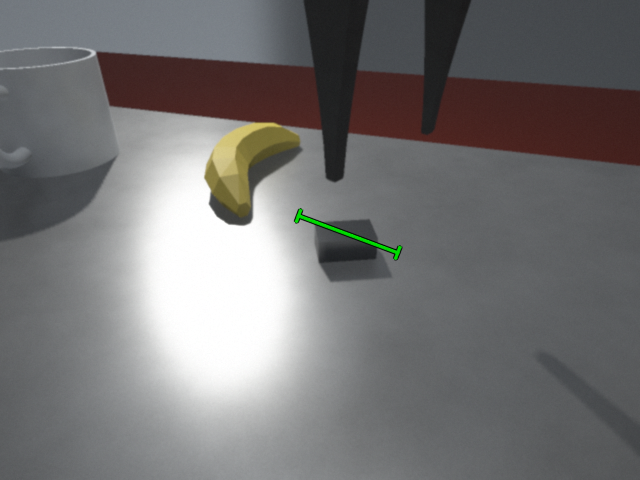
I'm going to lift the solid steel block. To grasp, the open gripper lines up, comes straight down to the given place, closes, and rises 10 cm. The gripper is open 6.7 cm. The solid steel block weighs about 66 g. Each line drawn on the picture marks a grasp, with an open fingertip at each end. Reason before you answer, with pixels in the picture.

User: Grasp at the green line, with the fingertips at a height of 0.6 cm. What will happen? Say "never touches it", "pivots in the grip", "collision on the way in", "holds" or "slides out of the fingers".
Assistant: Open fingertips: [298, 215] and [397, 252]
Way in: clear.
The fingers overlap it by 0.8 cm from their tips.
They meet a corner or a slope.
That's too steep for friction to hold.
Answer: slides out of the fingers
